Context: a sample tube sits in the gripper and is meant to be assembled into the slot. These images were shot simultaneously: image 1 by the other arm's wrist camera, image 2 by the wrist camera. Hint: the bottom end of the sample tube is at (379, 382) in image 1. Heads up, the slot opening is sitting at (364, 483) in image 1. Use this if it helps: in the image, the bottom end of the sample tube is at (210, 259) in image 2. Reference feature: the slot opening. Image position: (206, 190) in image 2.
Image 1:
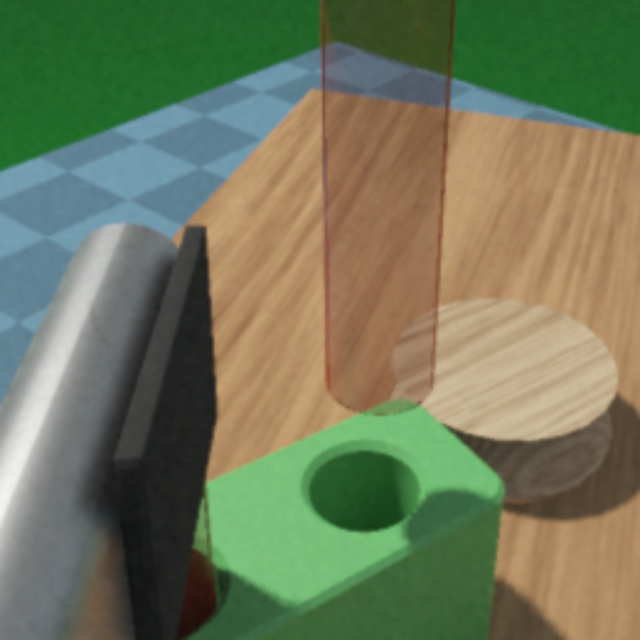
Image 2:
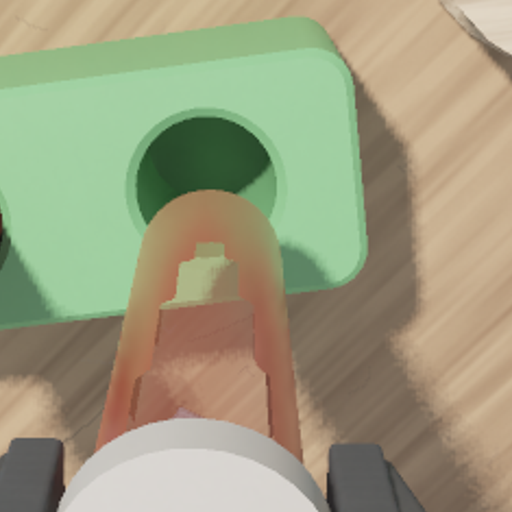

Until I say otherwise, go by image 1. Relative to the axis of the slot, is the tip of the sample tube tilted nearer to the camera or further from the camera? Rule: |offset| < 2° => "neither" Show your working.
Tip at (379, 382)
50 mm back along its center line: (384, 196)
If it were straight, that would be at (385, 195)
The difference has a component of 1.3 px nearer to the camera
At about 2.28 px/mm, that's 1.3 / 2.28 = 0.6 mm
Its rear end leans asin(0.6 / 50) = 1° that way, so its tip points further from the camera
Answer: neither
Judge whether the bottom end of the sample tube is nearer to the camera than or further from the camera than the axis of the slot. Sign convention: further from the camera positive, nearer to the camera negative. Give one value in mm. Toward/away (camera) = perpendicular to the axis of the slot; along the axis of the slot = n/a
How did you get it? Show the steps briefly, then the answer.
Image 1: tip at (379, 382), slot at (364, 483)
Image 2: tip at (210, 259), slot at (206, 190)
Let g be the gap along the axis, d the offset away from image 1's camera, and s the offset to the right in image 1
s ≈ 3.1 mm
In image 1 it looks 23.0 mm out along the axis: 0.71 g + 0.7 d - 0.01 s = 23.0
In image 2 it looks 12.0 mm out along the axis: 0.21 g - 0.88 d + 0.43 s = 12.0
Solving: g = 35.9 mm, d = -3.5 mm
Answer: -3.5
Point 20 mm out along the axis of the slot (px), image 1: (366, 423)
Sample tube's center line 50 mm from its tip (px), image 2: (205, 347)
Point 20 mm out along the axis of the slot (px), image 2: (205, 213)
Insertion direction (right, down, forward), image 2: [0.01, -0.42, 0.91]
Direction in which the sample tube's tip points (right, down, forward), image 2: [0.02, -0.43, 0.90]
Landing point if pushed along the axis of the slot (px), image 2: (211, 213)
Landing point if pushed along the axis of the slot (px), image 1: (376, 494)
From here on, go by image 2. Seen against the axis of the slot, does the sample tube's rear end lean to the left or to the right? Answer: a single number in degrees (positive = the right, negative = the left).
-1
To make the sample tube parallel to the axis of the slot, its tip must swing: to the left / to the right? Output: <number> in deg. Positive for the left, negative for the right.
1
